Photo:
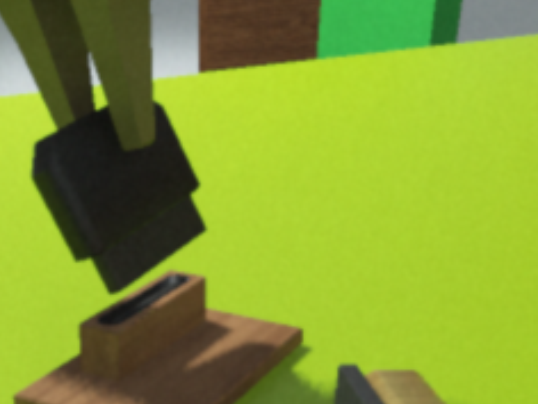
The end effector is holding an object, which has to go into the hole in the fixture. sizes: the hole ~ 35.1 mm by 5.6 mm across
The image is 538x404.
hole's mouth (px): x=146, y=298
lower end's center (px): x=160, y=261
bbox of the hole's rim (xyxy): [94, 274, 192, 326]
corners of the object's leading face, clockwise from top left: x=106, y=296, x=195, y=233, x=210, y=228, x=121, y=292
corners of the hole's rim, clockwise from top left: x=94, y=321, x=172, y=274, x=192, y=278, x=115, y=326
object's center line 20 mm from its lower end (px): x=121, y=182
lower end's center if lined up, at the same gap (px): x=145, y=261
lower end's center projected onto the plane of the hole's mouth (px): x=161, y=298
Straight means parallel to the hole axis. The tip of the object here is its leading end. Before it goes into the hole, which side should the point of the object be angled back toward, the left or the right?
It should be angled back toward the left.
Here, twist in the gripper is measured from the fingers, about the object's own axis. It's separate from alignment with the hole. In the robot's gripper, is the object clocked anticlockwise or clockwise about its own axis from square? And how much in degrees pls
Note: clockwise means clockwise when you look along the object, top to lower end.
clockwise, 6°
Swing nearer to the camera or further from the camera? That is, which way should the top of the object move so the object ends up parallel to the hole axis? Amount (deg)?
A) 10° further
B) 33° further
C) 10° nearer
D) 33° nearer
C
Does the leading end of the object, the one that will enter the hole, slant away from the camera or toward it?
toward
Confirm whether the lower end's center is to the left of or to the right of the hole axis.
right
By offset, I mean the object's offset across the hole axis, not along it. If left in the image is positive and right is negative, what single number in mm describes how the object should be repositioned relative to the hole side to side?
+3.6 mm
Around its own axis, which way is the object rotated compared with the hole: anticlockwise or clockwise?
clockwise
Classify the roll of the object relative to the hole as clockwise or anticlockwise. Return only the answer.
clockwise
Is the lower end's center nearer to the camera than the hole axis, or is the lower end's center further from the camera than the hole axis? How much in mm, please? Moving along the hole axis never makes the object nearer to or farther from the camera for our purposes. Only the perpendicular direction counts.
nearer, 0.1 mm
